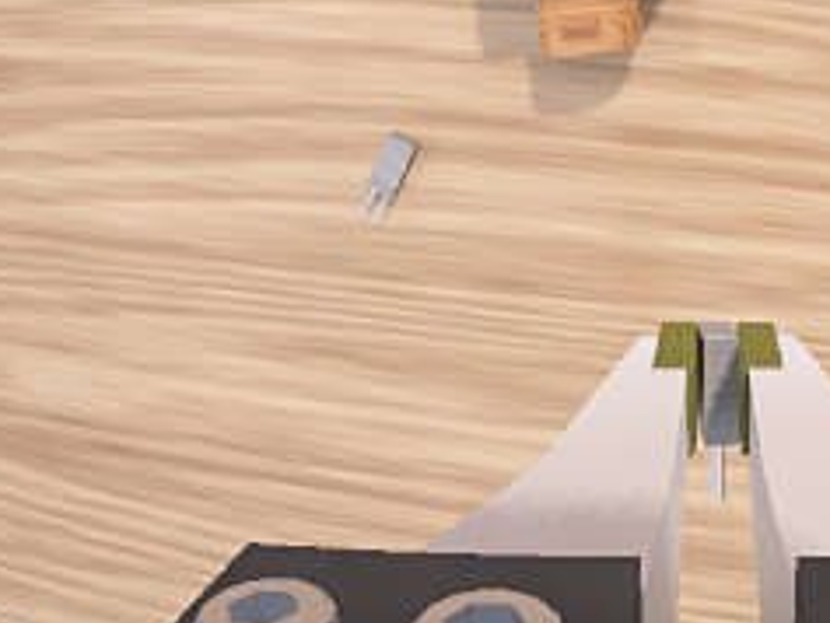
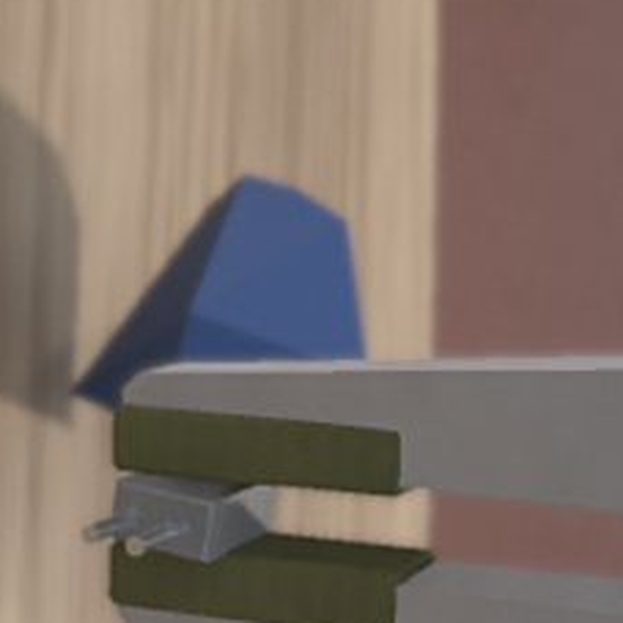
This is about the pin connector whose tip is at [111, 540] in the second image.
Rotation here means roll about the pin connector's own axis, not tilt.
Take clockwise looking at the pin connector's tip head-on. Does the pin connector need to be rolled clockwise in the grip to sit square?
No
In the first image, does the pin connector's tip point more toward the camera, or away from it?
Away
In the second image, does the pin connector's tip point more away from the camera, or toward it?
Toward
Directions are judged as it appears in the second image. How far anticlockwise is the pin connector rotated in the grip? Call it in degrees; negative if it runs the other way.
-8
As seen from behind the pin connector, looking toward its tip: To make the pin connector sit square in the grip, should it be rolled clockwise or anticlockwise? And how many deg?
8° clockwise
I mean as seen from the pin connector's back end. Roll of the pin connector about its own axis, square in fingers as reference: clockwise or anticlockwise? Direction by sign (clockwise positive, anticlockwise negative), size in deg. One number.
-8
